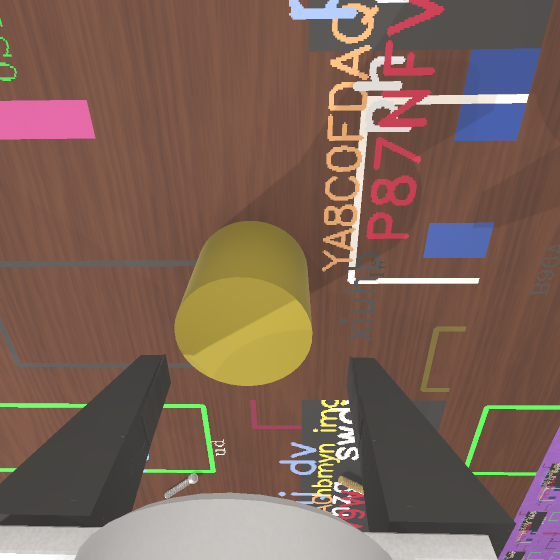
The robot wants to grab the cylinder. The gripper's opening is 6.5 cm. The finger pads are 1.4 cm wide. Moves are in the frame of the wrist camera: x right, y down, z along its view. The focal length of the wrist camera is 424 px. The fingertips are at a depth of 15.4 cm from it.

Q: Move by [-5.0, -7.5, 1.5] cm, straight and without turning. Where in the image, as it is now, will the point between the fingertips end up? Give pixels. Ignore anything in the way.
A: [135, 172]

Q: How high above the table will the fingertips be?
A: 0.5 cm

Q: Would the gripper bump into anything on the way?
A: Yes

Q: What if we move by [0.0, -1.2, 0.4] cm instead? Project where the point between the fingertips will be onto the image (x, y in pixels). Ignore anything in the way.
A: [258, 335]

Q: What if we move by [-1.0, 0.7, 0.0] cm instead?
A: [229, 389]

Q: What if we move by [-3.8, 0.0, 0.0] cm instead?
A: [152, 369]

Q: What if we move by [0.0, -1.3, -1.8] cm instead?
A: [254, 341]

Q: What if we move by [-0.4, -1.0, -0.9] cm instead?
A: [244, 346]

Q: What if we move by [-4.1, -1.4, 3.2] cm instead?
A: [168, 321]

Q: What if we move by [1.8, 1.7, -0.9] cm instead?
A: [309, 424]

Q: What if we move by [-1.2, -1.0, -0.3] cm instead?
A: [225, 344]
